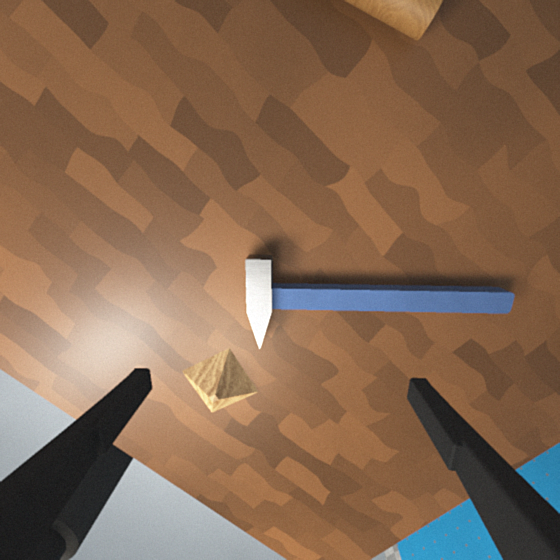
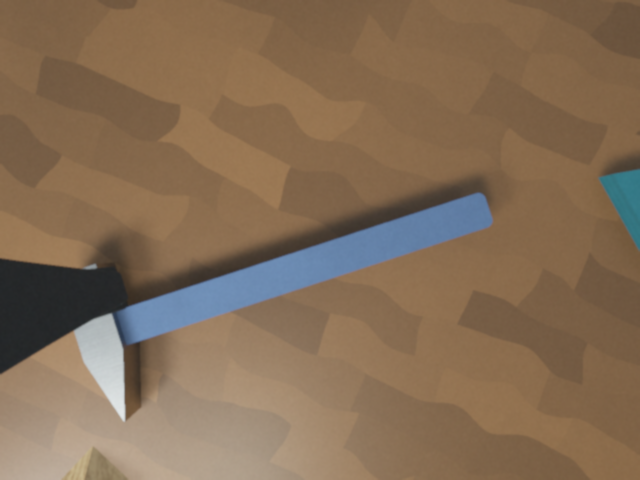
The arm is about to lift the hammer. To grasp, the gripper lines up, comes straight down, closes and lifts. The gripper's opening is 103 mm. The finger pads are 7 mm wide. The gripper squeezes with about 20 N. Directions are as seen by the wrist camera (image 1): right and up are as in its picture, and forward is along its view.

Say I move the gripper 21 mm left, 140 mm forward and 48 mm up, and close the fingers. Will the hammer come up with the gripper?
Yes

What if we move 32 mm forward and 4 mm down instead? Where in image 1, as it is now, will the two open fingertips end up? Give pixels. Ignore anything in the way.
(180, 365) and (379, 372)

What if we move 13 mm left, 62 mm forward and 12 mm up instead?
(177, 324) and (341, 329)

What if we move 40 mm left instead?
(54, 378) and (307, 387)

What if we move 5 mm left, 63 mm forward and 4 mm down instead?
(189, 348) and (352, 354)
